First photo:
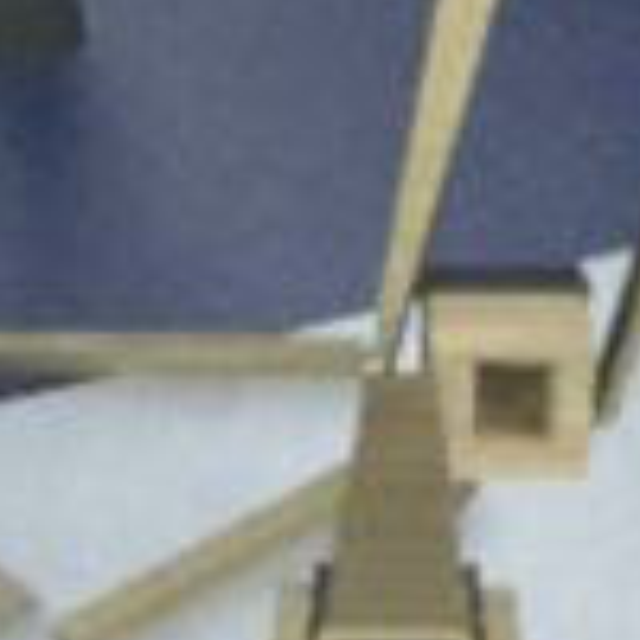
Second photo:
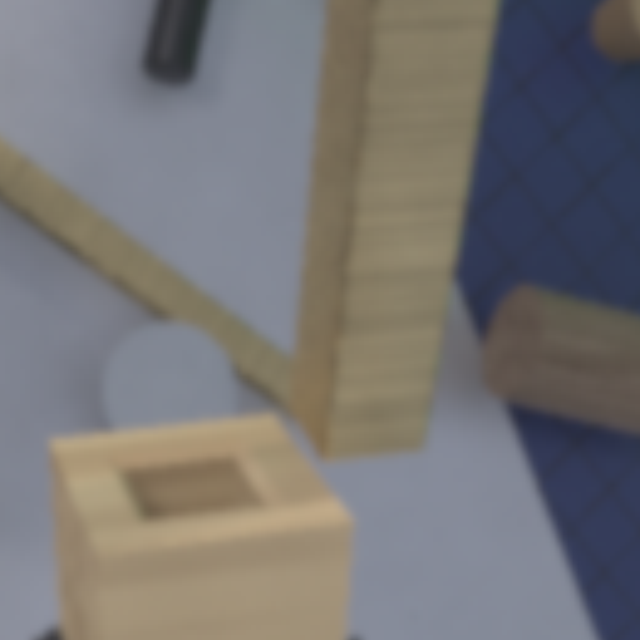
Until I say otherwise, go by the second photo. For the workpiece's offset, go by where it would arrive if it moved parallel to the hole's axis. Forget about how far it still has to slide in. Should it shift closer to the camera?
Yes
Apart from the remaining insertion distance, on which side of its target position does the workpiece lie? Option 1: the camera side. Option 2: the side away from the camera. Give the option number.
2
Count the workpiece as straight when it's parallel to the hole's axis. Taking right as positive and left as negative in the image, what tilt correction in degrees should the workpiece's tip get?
2.4°
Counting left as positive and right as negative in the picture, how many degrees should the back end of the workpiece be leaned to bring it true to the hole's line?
2.4°
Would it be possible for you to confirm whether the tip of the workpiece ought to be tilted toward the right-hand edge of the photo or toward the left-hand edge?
It ought to be tilted toward the right-hand edge.
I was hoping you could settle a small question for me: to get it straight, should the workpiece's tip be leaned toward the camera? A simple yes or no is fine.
Yes
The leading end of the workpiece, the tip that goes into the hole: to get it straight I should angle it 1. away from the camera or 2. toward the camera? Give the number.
2
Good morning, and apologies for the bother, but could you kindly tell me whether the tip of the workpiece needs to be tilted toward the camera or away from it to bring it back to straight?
Toward
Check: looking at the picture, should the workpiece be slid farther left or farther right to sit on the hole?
Farther left
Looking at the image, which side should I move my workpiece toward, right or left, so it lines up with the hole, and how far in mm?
Left, 14.5 mm
